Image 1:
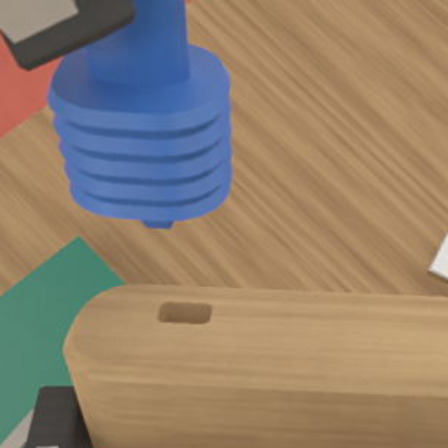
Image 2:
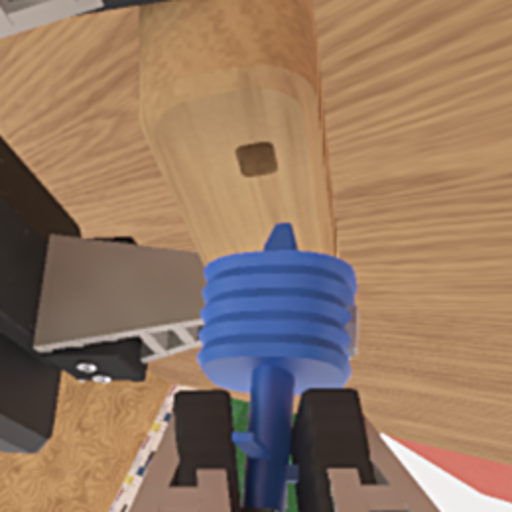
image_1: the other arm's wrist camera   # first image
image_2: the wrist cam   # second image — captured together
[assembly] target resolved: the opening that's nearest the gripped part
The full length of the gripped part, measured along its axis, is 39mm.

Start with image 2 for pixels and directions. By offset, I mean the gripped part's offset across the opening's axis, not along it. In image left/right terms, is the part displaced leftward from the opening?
No

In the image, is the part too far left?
No

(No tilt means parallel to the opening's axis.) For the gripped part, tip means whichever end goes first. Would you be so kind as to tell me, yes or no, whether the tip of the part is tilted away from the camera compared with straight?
No

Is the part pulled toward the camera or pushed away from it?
pulled

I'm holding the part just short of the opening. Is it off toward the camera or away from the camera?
It's off toward the camera.

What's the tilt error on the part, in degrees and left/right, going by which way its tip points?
6.5° right

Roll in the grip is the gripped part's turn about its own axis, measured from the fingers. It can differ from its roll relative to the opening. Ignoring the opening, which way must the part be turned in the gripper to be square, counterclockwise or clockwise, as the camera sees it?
It must be turned clockwise in the gripper.
